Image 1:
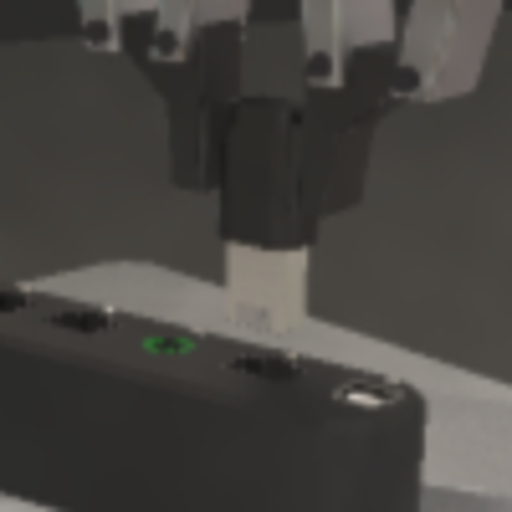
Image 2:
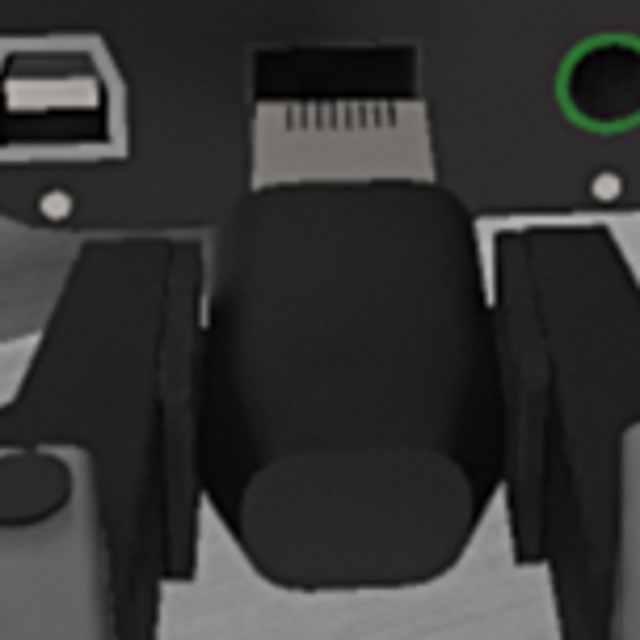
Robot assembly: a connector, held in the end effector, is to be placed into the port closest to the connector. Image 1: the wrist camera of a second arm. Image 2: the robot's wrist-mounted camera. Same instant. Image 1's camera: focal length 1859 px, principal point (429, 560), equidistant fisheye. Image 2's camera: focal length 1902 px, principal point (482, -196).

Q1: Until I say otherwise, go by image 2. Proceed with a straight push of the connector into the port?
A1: Yes. It's lined up and straight, so push it straight in.
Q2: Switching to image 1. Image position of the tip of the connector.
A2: (264, 323)
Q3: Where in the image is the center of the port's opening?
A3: (264, 368)
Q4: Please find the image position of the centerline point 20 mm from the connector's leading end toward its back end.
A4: (269, 211)
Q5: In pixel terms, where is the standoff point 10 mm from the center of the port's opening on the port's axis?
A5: (266, 314)
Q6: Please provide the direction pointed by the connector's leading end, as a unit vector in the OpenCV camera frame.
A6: [-0.07, 0.90, 0.42]
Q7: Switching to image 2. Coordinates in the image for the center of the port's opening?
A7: (334, 90)
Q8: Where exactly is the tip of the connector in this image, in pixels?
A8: (340, 143)
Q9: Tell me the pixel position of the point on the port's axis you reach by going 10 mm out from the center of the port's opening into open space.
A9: (338, 158)
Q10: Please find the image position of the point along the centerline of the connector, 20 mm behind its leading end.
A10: (347, 308)
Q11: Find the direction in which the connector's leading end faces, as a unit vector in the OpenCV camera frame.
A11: [-0.09, -0.33, 0.94]
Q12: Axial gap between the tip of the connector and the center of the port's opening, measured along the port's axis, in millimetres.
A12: 8.2 mm
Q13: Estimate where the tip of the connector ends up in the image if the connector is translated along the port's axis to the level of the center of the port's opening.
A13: (337, 88)
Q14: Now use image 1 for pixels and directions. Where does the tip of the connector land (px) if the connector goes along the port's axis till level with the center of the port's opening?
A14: (262, 368)
